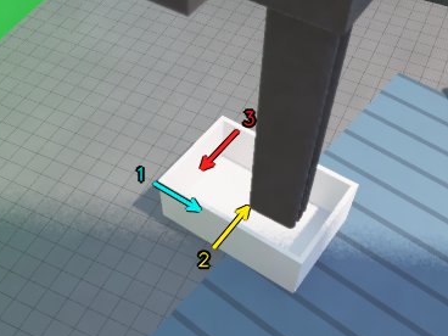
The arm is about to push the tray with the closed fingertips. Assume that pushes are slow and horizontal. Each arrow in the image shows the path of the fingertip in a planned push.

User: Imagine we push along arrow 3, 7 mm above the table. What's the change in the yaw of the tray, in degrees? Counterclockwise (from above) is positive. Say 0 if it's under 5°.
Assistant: 20
